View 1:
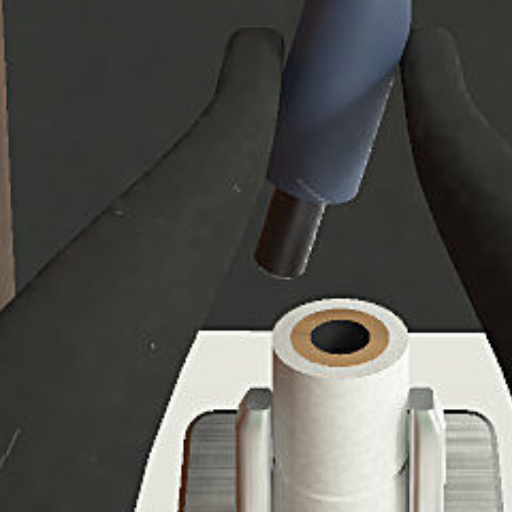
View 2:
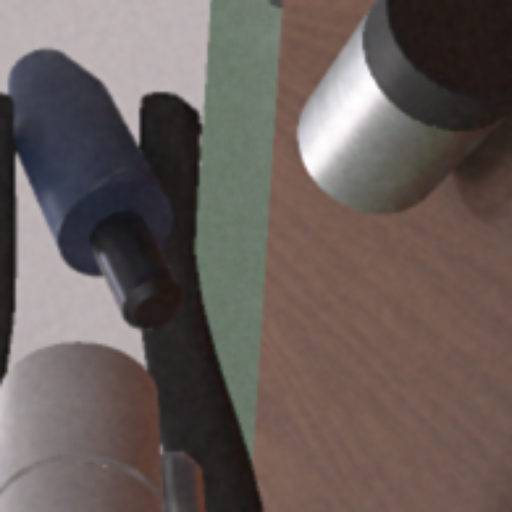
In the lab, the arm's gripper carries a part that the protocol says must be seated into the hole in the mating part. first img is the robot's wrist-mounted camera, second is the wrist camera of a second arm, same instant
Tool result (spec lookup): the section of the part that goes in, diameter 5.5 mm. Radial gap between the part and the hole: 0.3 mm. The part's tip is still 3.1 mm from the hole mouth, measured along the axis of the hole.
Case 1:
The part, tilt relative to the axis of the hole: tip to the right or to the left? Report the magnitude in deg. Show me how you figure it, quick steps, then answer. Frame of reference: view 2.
Tip at (155, 311)
30 mm back along its center line: (57, 111)
If it were straight, that would be at (143, 102)
The difference has a component of 85.8 px to the left
At about 9.93 px/mm, that's 85.8 / 9.93 = 8.6 mm
Its back end leans asin(8.6 / 30) = 17° that way, so its tip points to the right
Answer: 17° right

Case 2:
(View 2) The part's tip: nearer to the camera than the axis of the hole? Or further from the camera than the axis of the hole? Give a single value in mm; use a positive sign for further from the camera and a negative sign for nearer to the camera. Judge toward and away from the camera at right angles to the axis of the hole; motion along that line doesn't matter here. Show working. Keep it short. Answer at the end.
Tip at (155, 311), hole at (78, 400)
Gap along the axis ≈ 3.1 mm
Pushed straight in, it lands at (157, 337)
Its miss has a component of 60.8 px nearer to the camera
Scale that way ≈ 8.66 px/mm
Offset = 60.8 / 8.66 = 7.0 mm
Answer: -7.0
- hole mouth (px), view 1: (340, 336)
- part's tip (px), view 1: (277, 268)
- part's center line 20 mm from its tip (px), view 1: (332, 94)
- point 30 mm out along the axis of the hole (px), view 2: (78, 178)
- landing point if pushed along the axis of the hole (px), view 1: (277, 296)
